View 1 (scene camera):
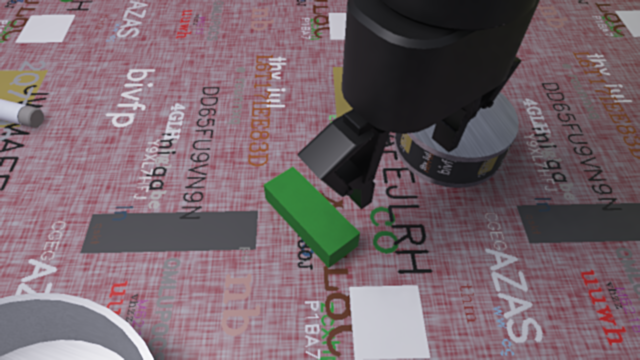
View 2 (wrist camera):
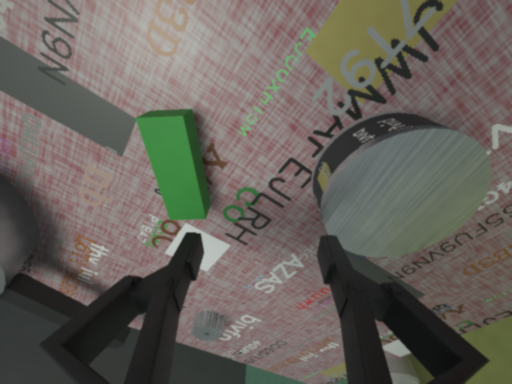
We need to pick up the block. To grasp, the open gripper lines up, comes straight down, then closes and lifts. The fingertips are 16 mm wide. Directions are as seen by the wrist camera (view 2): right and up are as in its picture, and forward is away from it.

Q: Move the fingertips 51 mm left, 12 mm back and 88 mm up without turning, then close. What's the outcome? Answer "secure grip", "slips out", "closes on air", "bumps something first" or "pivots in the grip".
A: closes on air

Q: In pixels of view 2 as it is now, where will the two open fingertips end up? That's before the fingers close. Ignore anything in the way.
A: (97, 76) and (223, 76)

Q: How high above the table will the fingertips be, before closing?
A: 11 mm

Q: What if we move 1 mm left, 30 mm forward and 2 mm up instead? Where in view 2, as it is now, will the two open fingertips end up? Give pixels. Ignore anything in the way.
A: (212, 229) and (304, 231)

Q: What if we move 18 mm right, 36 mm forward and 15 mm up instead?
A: (240, 210) and (329, 212)

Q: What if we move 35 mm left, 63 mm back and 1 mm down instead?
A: (18, 299) and (254, 306)

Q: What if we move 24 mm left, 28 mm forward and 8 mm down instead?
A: (178, 245) and (272, 247)

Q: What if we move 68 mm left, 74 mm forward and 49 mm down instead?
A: (148, 277) and (219, 279)

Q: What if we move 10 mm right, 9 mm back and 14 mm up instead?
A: (218, 219) and (343, 221)
